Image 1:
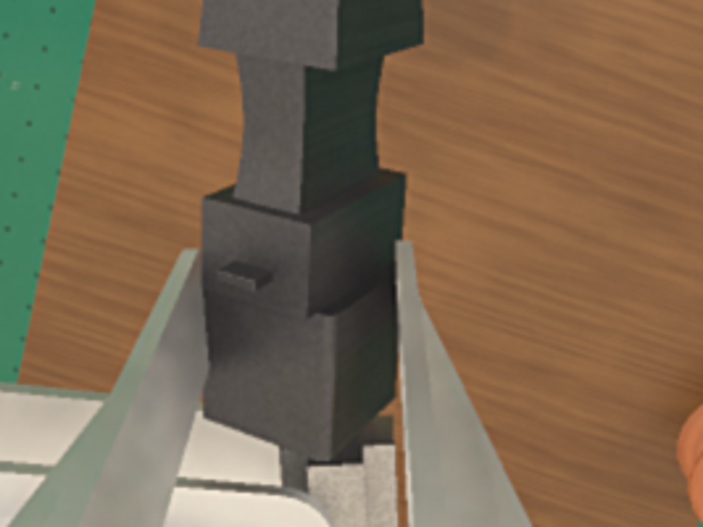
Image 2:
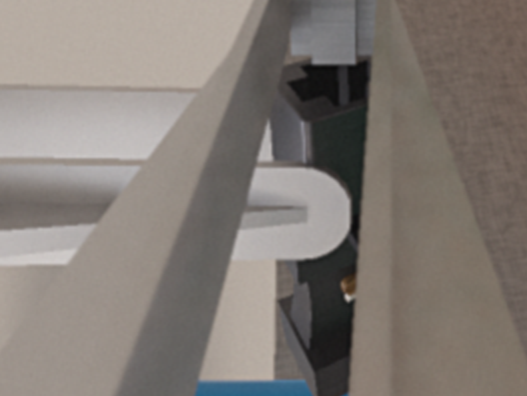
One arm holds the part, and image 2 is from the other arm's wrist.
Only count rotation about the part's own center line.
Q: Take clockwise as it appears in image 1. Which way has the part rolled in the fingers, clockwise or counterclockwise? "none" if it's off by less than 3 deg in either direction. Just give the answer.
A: Clockwise
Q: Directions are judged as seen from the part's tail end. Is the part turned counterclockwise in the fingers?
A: No
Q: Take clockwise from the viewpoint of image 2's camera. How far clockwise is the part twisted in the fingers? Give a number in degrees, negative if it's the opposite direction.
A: -29
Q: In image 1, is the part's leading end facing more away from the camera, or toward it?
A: Away
